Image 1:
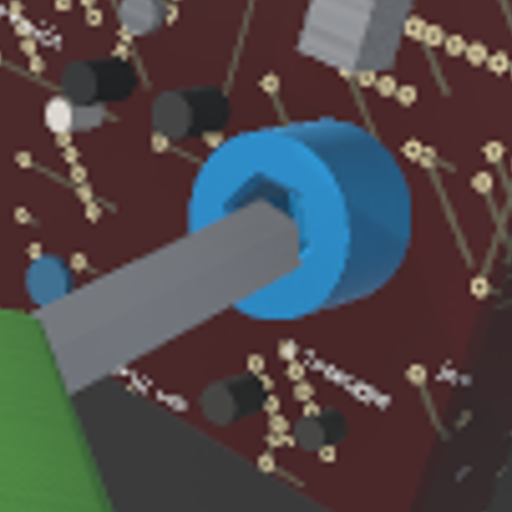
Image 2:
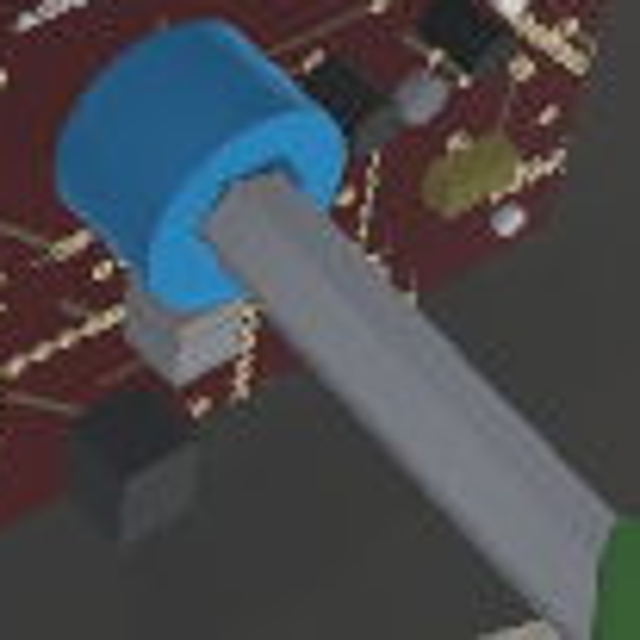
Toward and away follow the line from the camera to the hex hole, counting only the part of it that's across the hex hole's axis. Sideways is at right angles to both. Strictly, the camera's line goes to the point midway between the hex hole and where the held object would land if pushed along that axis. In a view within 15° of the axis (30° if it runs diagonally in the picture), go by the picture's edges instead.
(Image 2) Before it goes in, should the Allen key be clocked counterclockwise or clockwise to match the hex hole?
counterclockwise
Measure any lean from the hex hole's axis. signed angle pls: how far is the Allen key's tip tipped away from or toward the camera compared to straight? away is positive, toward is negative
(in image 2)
+8°
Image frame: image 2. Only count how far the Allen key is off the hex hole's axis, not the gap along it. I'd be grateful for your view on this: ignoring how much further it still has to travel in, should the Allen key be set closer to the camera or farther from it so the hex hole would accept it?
farther
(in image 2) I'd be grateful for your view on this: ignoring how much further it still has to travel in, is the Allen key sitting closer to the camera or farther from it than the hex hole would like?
closer
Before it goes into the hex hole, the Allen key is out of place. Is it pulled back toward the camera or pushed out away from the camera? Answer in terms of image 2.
Pulled back
